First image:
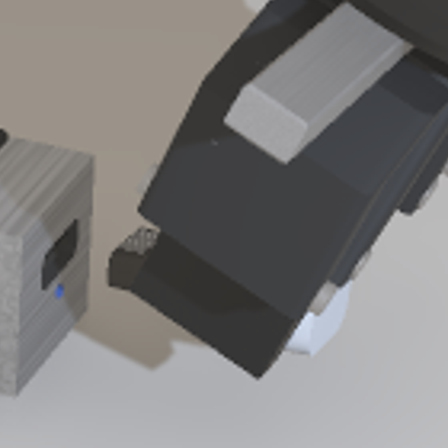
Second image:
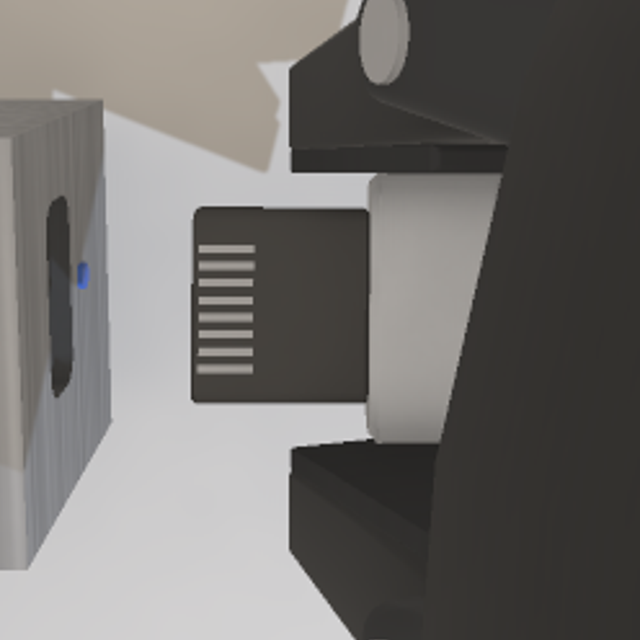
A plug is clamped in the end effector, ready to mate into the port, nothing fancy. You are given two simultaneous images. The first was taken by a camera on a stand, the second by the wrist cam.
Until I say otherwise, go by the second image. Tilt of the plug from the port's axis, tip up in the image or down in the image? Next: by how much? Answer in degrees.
0°
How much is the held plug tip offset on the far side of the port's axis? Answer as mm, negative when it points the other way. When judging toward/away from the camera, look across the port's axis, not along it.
-2.0
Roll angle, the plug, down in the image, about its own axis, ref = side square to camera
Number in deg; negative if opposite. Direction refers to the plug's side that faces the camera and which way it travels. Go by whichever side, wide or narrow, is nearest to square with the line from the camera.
7
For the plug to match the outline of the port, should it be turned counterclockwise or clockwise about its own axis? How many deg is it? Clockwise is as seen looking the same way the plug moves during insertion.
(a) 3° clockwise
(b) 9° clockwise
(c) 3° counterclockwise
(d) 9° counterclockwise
d
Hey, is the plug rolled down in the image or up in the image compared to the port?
up
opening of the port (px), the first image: (60, 254)
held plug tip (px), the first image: (123, 256)
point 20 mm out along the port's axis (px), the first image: (194, 285)
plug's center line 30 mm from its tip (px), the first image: (328, 307)
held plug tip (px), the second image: (195, 303)
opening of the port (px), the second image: (60, 295)
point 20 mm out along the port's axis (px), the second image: (353, 295)
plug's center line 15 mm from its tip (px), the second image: (419, 304)
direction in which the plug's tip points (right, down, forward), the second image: [-1.00, -0.01, -0.07]
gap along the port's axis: 9.5 mm
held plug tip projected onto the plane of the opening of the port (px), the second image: (52, 303)
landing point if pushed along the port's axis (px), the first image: (60, 241)
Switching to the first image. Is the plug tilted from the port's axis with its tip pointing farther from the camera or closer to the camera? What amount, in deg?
0°
